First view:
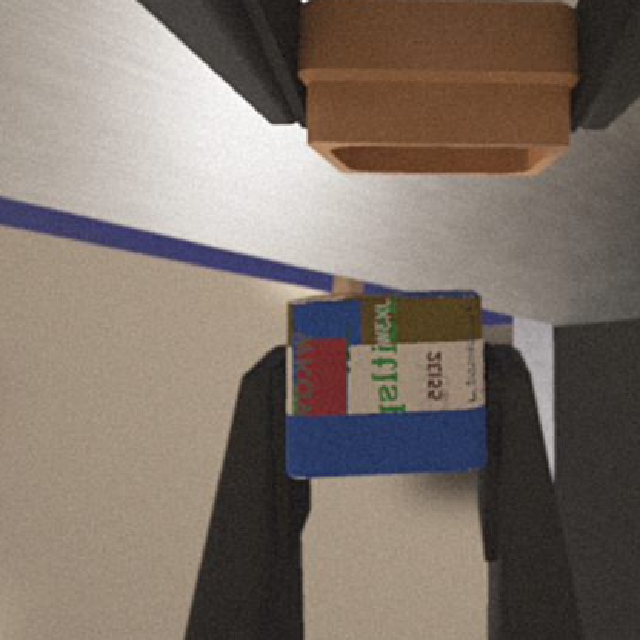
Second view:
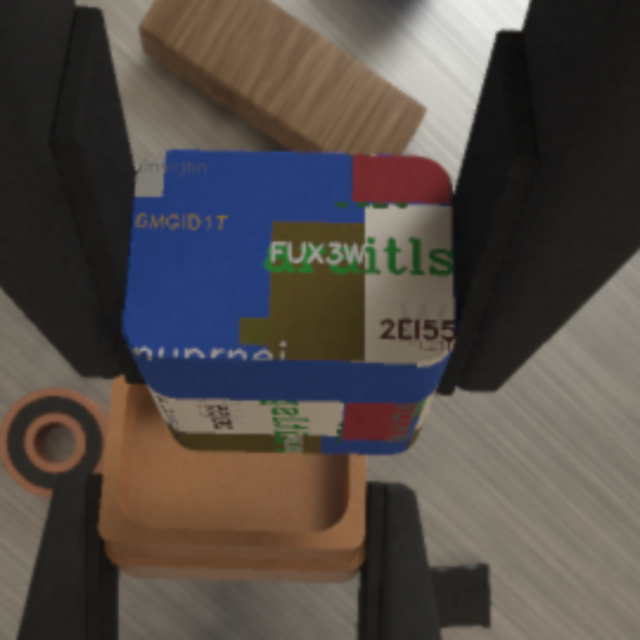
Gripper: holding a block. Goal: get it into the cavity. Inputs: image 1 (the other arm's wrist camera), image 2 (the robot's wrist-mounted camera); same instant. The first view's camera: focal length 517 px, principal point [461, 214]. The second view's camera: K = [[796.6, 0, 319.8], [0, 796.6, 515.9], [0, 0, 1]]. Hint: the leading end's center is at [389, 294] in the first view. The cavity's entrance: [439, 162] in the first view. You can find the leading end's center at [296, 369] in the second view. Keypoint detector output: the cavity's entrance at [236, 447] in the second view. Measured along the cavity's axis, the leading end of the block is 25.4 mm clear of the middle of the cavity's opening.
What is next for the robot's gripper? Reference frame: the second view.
Tilt the block's tail end 2° to the right, pivoting on its leading end. Shift the block 9.6 mm to the left and 1.5 mm toward the viewer. Then push it straight in.
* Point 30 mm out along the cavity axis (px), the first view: [438, 320]
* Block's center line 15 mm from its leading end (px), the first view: [391, 375]
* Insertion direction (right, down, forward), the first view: [0.00, -1.00, 0.07]
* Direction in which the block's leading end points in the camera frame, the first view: [-0.03, -0.99, 0.10]
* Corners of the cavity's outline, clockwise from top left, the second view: [129, 364], [350, 372], [349, 533], [114, 526]
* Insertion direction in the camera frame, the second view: [-0.05, 0.26, 0.96]
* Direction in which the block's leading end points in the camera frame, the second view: [-0.01, 0.24, 0.97]
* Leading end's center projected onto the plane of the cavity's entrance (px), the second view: [293, 435]
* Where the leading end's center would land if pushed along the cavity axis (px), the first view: [391, 163]

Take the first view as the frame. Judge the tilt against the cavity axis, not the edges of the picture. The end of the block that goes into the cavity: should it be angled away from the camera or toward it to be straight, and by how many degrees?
Toward the camera, 2°

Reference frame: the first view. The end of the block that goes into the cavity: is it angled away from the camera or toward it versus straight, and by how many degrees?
Away from the camera, 2°
